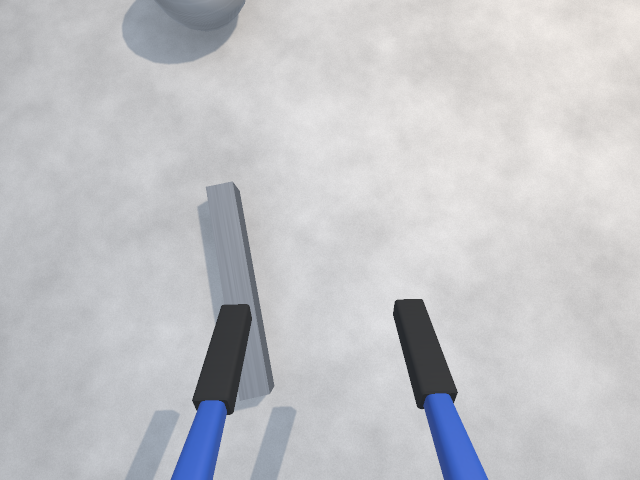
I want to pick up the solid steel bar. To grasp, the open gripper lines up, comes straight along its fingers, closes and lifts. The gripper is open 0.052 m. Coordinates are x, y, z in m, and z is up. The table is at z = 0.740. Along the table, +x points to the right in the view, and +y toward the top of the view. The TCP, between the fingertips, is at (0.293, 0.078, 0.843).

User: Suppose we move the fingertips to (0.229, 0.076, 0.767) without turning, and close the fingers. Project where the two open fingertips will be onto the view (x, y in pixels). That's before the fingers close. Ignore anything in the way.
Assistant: (171, 309) and (259, 307)

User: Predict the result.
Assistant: The fingers miss it, and close on air.

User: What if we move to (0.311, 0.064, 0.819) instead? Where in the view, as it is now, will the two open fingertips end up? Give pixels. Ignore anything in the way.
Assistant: (303, 342) and (425, 338)

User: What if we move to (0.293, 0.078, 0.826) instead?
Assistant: (259, 310) and (384, 306)

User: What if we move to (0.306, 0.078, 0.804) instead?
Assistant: (296, 308) and (404, 305)

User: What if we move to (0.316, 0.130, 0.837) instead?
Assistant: (316, 180) and (443, 176)

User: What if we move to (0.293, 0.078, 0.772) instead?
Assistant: (277, 307) and (367, 304)

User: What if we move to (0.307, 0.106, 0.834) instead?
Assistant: (295, 238) and (422, 234)

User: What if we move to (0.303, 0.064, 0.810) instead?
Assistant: (288, 338) and (402, 335)

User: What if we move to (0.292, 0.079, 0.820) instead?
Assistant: (261, 307) and (380, 303)
